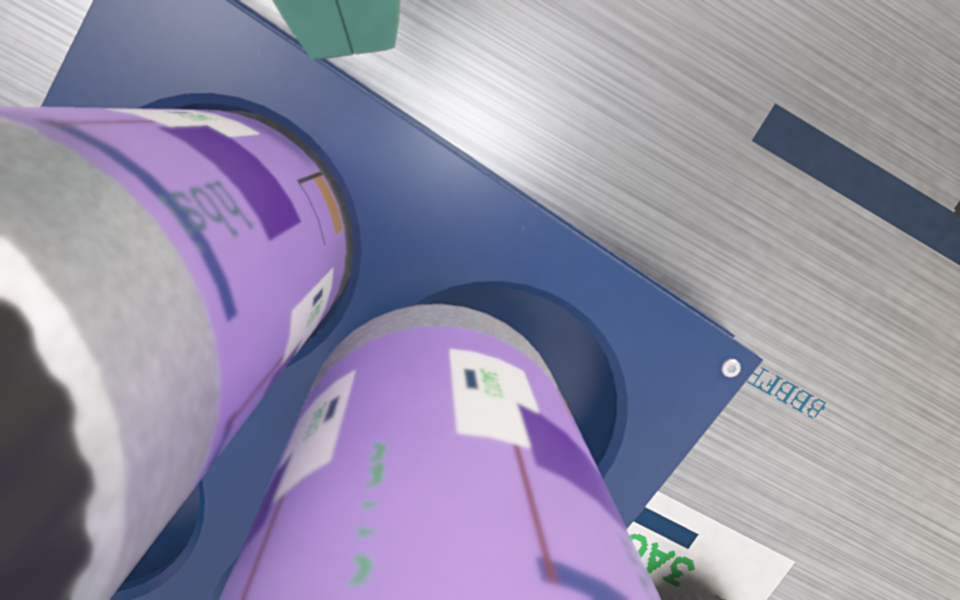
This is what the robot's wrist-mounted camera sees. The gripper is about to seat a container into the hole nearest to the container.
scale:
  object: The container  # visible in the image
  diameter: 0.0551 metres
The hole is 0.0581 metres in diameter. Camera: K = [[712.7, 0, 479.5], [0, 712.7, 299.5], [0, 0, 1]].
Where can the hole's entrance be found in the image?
(491, 413)
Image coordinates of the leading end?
(434, 424)
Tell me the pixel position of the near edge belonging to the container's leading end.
(438, 311)
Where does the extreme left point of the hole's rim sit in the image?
(364, 408)
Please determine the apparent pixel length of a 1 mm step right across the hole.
4.4
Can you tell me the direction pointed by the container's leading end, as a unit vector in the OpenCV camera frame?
[-0.07, -0.25, 0.97]
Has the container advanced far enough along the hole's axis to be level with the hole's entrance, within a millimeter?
No
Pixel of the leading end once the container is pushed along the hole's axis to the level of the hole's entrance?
(436, 410)
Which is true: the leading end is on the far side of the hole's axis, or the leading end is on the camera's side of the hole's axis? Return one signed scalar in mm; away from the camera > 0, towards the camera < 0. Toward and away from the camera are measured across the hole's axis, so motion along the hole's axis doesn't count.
0
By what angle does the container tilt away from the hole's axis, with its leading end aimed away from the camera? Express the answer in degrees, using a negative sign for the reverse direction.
0
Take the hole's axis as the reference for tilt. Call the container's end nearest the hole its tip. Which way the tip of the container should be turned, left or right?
It should be turned to the right.
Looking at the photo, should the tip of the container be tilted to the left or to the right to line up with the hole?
To the right.
